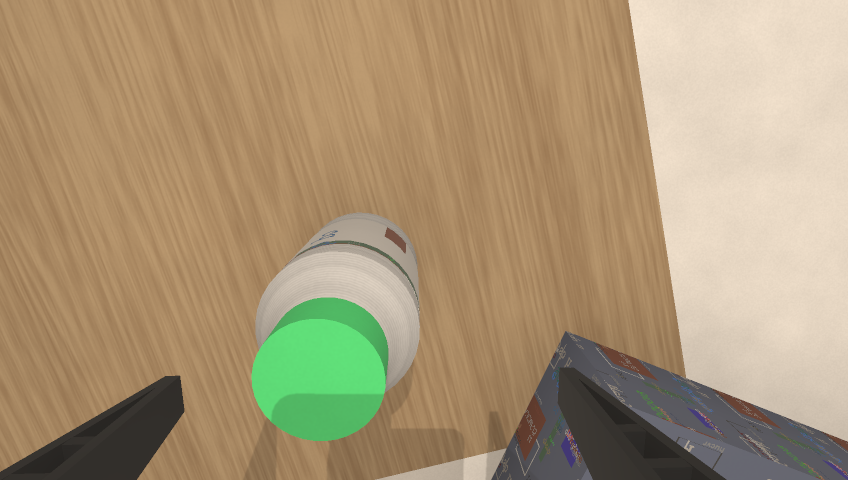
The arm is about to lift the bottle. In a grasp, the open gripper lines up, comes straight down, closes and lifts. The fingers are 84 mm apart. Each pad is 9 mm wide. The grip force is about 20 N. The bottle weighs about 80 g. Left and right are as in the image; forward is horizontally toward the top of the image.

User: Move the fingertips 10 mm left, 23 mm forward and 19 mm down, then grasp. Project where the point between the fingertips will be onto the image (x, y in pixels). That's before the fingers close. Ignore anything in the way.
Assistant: [336, 267]

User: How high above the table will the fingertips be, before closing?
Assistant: 66 mm

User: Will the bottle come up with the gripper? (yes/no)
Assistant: no

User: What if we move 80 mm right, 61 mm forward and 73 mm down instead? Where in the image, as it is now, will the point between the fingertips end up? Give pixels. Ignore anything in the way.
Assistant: [618, 120]
